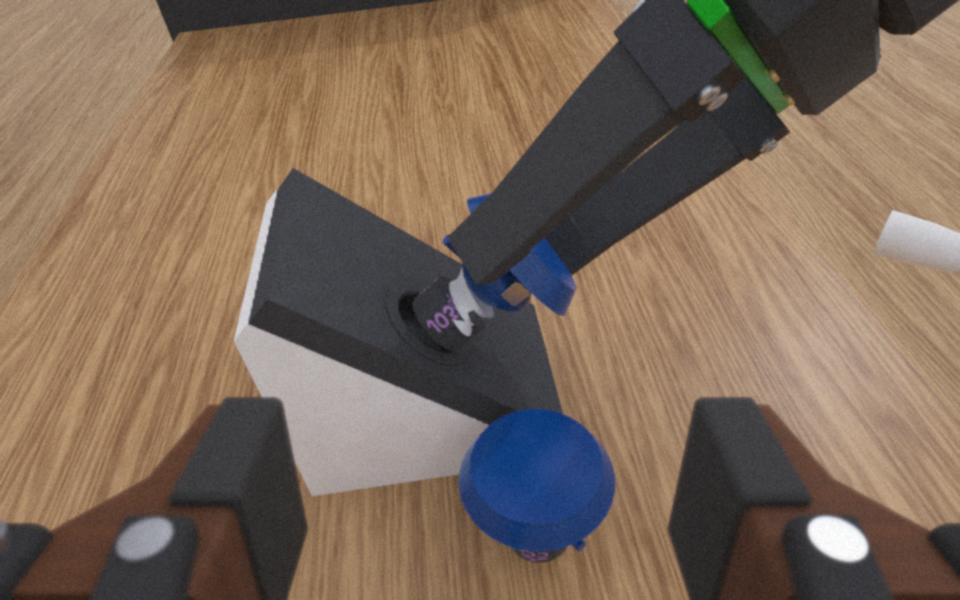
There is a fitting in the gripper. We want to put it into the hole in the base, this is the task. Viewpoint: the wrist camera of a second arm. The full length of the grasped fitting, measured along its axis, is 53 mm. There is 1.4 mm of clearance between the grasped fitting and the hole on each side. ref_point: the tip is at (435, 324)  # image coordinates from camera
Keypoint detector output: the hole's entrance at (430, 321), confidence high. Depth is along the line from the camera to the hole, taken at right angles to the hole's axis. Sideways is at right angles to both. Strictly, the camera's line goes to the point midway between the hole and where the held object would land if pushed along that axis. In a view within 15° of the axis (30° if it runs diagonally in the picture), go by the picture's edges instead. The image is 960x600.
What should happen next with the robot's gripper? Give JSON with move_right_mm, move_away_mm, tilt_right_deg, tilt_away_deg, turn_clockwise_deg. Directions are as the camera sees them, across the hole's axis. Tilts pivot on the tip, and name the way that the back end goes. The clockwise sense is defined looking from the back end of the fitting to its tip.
{"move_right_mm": -2.6, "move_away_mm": 4.0, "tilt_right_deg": -5, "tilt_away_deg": -12, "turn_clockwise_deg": 0}
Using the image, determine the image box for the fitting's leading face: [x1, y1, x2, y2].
[412, 299, 457, 350]
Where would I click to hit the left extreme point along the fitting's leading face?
(414, 300)
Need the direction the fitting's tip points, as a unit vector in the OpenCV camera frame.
[-0.74, 0.61, 0.27]
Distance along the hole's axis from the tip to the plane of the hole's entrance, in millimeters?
3.0 mm
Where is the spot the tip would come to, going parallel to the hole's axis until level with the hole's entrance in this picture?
(430, 329)
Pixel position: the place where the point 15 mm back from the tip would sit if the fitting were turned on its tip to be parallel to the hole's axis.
(458, 301)
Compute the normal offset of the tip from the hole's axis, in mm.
4.8
